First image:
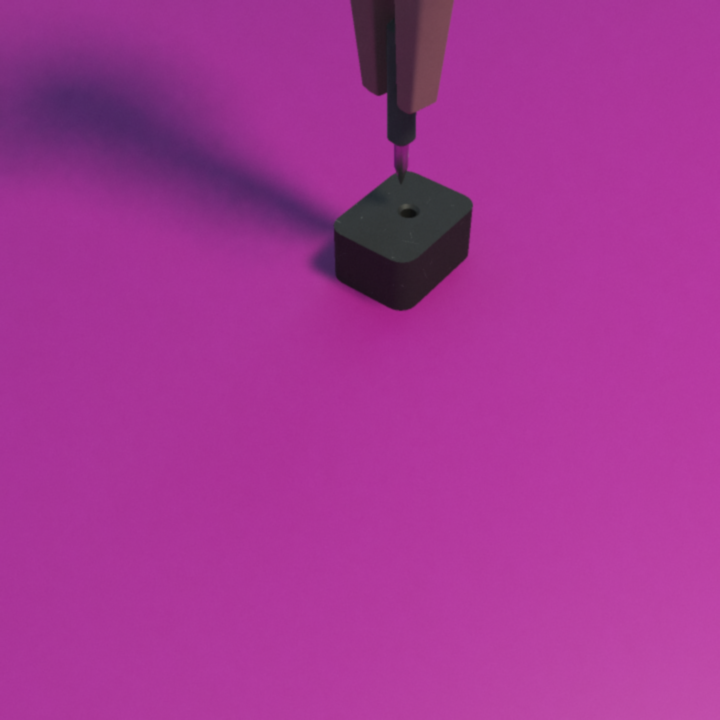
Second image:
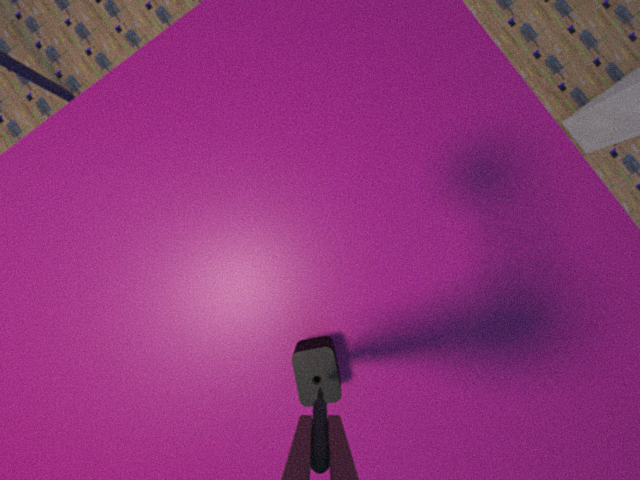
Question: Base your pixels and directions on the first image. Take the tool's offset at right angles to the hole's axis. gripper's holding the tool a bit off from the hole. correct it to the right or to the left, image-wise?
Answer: to the right
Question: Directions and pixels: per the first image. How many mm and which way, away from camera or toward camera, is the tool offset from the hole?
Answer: 1 mm away from the camera.
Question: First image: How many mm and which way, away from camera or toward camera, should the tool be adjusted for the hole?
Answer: 1 mm toward the camera.
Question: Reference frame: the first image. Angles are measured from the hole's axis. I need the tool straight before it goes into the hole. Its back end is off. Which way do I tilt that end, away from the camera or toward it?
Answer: Toward the camera.
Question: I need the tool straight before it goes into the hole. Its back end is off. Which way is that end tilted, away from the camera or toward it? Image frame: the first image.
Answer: Away from the camera.
